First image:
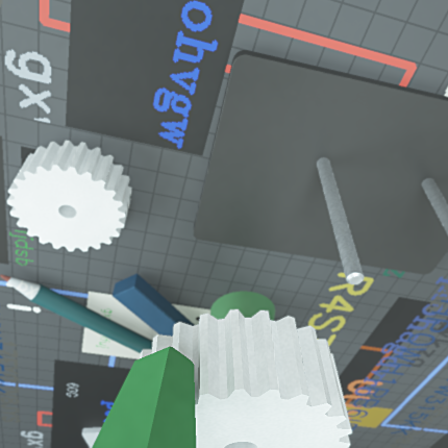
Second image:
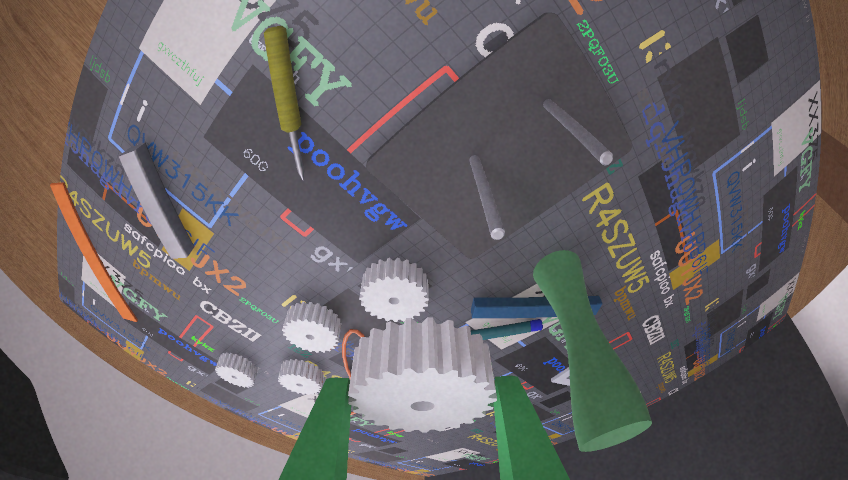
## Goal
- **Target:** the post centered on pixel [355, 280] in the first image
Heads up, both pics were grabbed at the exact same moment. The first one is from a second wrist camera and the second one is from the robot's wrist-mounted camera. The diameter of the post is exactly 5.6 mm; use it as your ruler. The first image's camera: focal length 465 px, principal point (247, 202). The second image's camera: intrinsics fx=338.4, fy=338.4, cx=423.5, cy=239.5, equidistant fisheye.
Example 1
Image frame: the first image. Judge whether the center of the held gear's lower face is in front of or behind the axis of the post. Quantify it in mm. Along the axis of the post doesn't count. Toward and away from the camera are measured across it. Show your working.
The first image: leading end at (235, 373), post at (355, 280)
The second image: leading end at (422, 360), post at (498, 235)
Let g be the gap along the axis, d the offset away from the first image's camera, and s the offset to the right in the first image
s ≈ -36.7 mm
In the first image it looks 15.0 mm out along the axis: 0.77 g + 0.62 d + 0.1 s = 15.0
In the second image it looks -37.3 mm across the axis (right is positive): 0.71 d + 0.7 s = -37.3
Solving: g = 37.4 mm, d = -16.4 mm
So: In front, 16.4 mm
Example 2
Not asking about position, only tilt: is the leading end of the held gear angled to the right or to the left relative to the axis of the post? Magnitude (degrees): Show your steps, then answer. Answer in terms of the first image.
Leading end at (235, 373)
10 mm back along its center line: (238, 412)
If it were straight, that would be at (236, 413)
The difference has a component of 1.9 px to the right
At about 4.33 px/mm, that's 1.9 / 4.33 = 0.4 mm
Its back end leans asin(0.4 / 10) = 2° that way, so its leading end points to the left
So: Left, 2°
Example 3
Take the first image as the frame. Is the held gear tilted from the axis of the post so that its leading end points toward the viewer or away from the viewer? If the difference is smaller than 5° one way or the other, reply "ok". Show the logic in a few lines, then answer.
If it were straight, the held gear would be seen about 60° from end-on
It's seen about 58° from end-on
Its back end leans 60 - 58 = 2° toward the viewer, so its leading end points away from the viewer
So: ok
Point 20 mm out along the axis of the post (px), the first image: (370, 333)
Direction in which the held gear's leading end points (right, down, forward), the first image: [-0.07, -0.61, 0.79]
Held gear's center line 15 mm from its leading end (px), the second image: (422, 397)
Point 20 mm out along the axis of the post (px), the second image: (508, 271)
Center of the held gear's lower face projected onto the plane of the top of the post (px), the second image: (421, 285)
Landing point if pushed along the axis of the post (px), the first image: (234, 262)
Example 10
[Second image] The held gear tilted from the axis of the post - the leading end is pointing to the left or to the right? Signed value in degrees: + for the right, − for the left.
0
